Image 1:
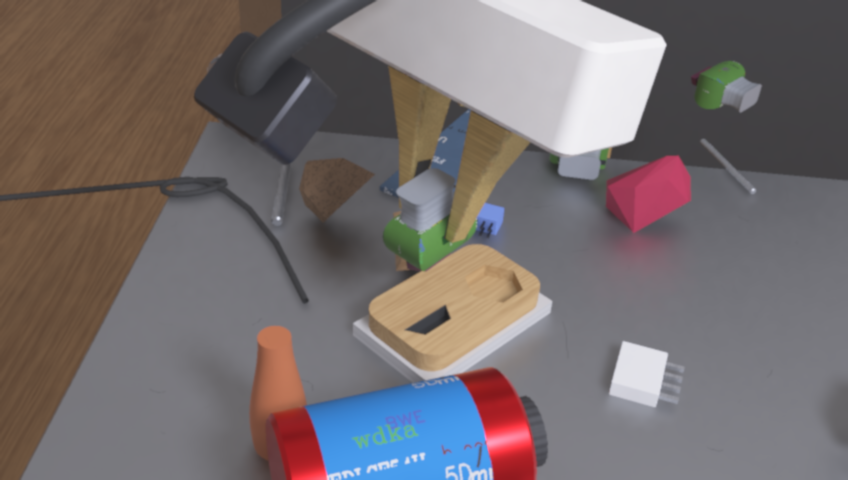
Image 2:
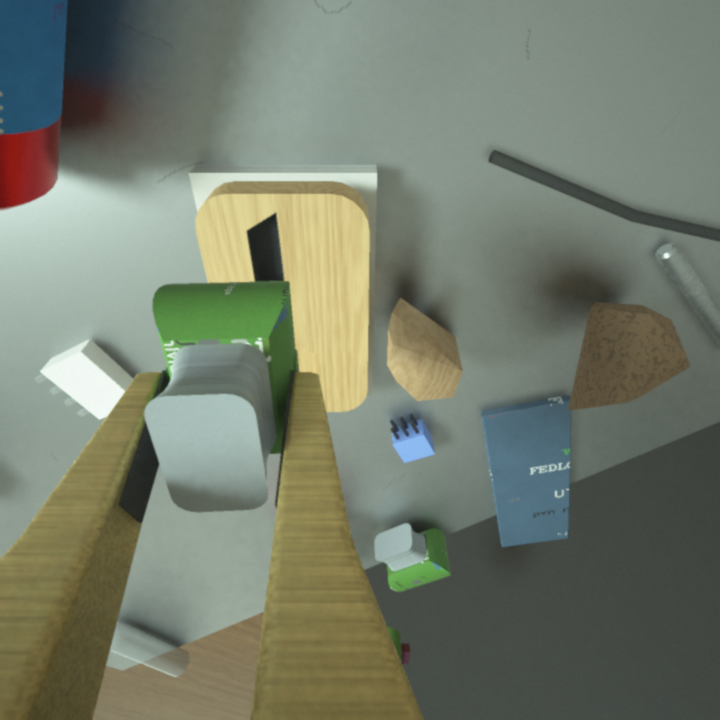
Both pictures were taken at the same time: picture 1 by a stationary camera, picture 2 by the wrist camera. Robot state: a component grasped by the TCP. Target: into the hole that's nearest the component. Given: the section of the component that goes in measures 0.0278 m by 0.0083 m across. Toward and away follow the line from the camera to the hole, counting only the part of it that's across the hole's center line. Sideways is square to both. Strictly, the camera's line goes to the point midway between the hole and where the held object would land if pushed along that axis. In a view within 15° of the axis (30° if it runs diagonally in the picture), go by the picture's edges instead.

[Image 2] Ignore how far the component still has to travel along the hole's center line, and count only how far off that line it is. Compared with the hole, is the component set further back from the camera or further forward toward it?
Further forward

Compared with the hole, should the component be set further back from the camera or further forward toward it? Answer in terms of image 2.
Further back

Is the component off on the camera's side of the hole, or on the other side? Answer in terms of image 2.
the camera's side

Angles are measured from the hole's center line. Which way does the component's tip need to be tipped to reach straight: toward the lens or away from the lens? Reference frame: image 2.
Toward the lens, by 8°.

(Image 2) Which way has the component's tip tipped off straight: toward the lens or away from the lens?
Away from the lens, by 8°.

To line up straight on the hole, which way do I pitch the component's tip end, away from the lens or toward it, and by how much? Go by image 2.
Toward the lens, 8°

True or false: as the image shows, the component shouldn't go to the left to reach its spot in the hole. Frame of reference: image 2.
False

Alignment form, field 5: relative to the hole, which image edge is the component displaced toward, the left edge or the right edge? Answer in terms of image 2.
Right edge
